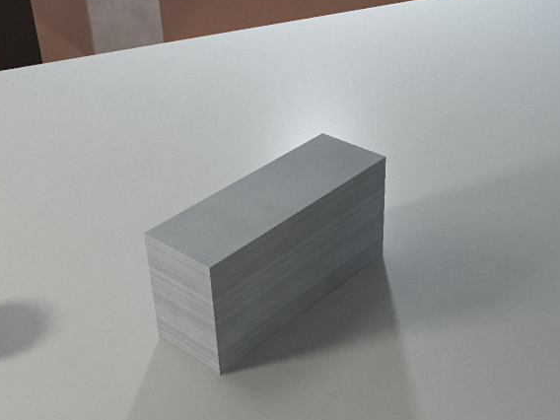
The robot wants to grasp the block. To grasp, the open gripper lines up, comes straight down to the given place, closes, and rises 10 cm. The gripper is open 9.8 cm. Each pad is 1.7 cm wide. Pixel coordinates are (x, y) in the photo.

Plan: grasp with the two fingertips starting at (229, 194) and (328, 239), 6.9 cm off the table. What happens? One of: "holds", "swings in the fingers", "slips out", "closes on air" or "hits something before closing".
holds
